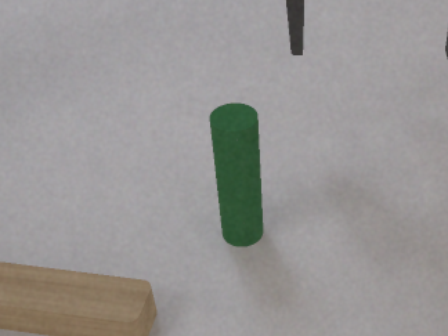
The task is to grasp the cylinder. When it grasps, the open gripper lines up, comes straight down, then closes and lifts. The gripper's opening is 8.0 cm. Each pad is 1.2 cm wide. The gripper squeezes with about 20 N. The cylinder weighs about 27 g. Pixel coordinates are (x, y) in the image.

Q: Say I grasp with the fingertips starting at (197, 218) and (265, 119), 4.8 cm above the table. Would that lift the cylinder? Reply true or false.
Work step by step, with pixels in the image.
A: Way in: clear.
The fingers overlap it by 2.9 cm from their tips.
Width at the pads: 2.1 cm
Once gripped, the pads press on it head-on.
Weight: about 27 g
Center of mass: (238, 178), 0.1 cm horizontally from the middle of where it's gripped
The pads can hold that.
Answer: true
